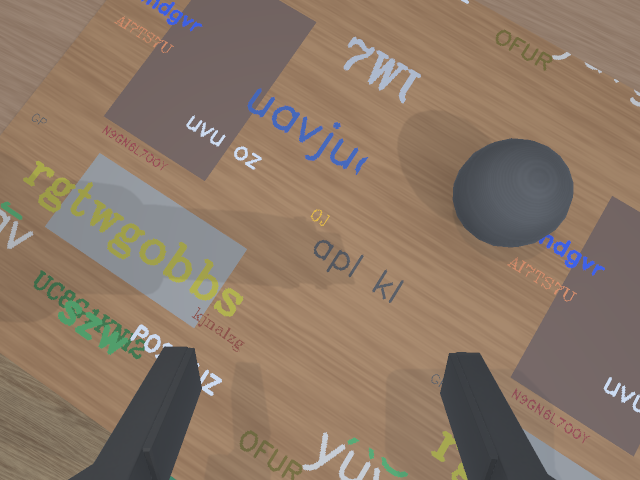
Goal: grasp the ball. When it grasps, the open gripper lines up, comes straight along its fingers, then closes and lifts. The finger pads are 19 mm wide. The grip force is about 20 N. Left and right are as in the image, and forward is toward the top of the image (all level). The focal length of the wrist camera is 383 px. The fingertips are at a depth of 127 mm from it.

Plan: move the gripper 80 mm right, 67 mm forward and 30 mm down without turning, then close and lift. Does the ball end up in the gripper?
Yes

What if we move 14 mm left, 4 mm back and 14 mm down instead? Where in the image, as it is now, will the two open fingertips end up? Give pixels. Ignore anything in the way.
(172, 370) and (393, 375)

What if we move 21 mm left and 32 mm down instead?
(173, 352) and (369, 356)

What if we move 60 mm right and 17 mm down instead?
(372, 359) and (589, 363)

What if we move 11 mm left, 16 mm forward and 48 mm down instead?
(209, 310) and (384, 314)

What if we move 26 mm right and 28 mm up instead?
(263, 389) and (579, 396)
